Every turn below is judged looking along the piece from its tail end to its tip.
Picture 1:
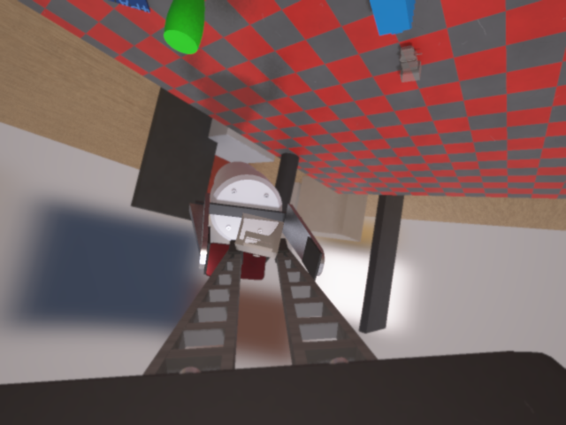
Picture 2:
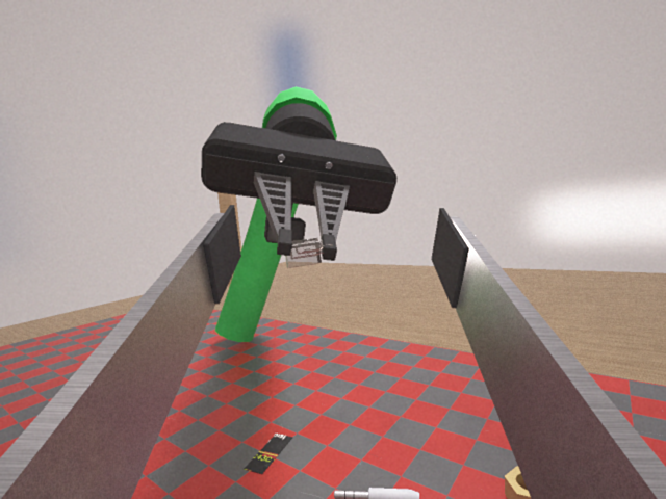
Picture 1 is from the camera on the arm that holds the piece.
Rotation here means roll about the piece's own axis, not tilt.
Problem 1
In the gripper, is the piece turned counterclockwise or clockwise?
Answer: Clockwise
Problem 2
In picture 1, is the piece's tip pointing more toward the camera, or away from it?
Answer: Away
